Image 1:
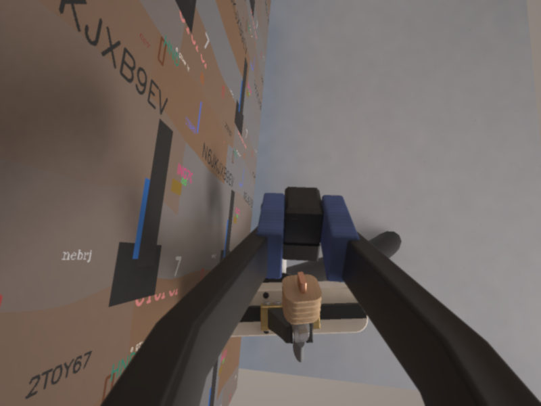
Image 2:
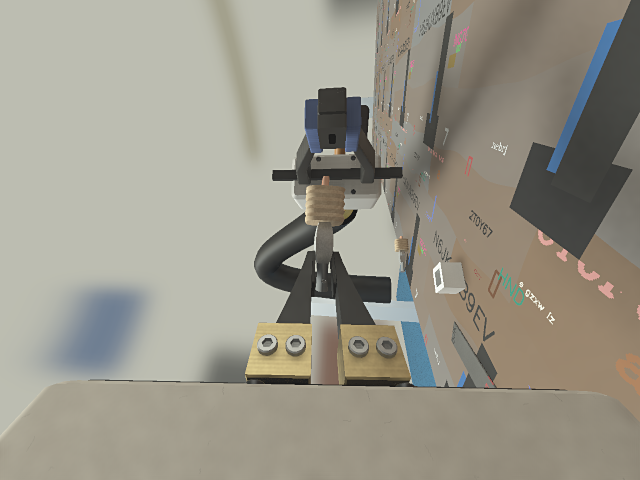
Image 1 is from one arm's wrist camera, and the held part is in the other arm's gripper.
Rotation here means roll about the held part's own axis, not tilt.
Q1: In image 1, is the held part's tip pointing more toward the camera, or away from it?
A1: toward
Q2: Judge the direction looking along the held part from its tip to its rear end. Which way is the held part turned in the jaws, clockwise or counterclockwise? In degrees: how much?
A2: counterclockwise, 4 deg
